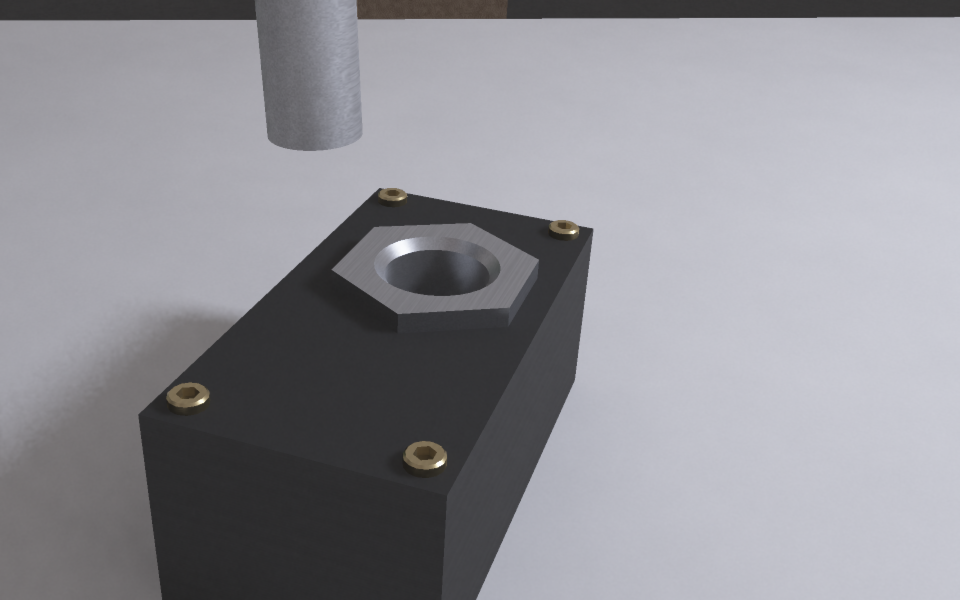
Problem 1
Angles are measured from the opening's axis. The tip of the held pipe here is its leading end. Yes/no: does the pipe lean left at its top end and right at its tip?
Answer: yes
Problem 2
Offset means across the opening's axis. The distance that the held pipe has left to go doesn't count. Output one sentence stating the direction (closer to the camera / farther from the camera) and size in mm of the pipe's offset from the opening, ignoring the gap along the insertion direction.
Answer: The pipe is 8 mm farther from the camera.
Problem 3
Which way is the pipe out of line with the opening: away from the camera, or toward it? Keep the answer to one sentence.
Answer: It is out of line away from the camera.
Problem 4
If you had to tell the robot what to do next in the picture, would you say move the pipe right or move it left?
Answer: I'd say move it right.
